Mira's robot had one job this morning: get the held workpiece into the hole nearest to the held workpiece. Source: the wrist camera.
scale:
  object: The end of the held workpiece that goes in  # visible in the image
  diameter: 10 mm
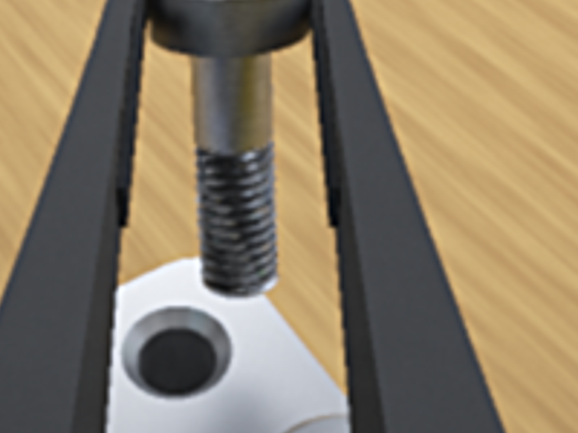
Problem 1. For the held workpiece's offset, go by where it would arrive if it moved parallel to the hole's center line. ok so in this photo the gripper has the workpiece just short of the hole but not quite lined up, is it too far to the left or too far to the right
too far to the right
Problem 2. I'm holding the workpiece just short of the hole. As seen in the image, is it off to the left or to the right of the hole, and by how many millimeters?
To the right, 8.1 mm
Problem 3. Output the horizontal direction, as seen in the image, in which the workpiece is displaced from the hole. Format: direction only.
right
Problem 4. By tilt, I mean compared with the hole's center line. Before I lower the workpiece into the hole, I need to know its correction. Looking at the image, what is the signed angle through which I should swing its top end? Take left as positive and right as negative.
-2°
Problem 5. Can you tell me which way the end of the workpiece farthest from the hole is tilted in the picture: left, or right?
Left
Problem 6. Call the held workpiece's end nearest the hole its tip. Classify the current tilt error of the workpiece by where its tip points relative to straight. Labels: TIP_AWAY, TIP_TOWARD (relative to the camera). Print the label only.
TIP_TOWARD
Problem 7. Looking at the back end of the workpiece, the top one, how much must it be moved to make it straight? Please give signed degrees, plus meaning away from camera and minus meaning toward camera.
-20°
